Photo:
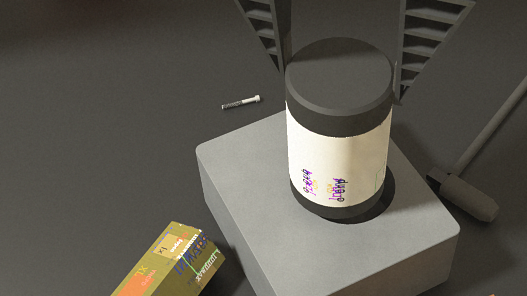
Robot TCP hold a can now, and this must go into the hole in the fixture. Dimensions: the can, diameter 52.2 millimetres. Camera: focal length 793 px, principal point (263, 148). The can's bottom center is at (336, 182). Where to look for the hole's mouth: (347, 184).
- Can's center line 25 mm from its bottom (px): (337, 153)
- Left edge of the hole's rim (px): (299, 182)
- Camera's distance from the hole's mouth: 44.5 cm
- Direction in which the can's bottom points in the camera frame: [0.05, 0.63, 0.77]
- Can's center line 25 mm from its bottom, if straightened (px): (337, 153)
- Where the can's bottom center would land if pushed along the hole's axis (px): (336, 184)

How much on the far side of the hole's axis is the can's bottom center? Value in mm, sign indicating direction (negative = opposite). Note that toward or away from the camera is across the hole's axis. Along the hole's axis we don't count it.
0

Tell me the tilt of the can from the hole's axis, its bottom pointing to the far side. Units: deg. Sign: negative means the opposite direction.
0
